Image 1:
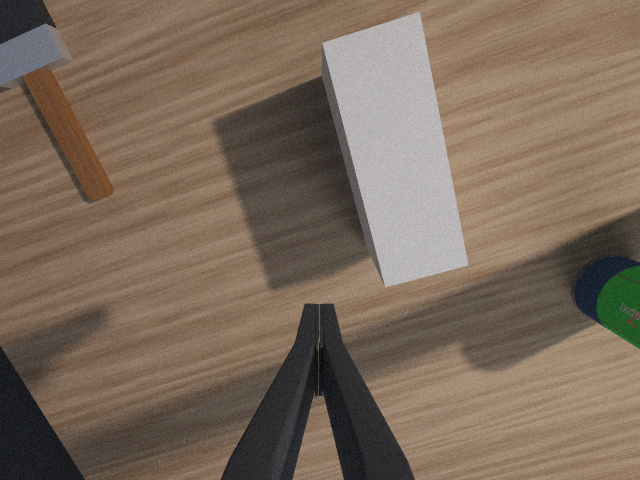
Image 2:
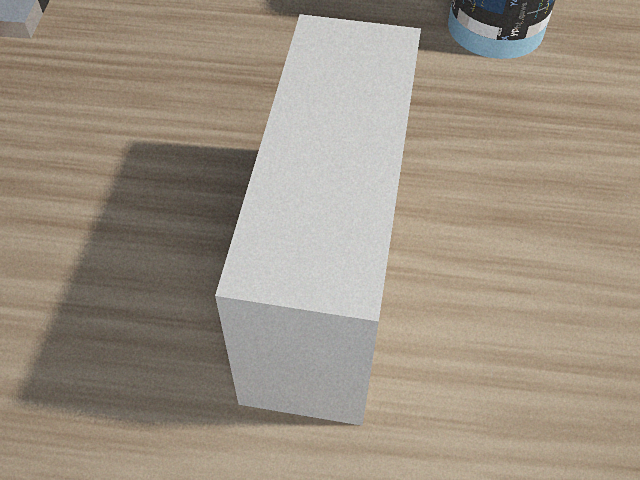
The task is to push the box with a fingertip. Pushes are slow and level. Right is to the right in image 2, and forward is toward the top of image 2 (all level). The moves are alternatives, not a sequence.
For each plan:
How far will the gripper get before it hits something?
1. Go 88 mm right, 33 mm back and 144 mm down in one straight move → About 130 mm
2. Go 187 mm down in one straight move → All the way
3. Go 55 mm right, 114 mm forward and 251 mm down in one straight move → About 175 mm
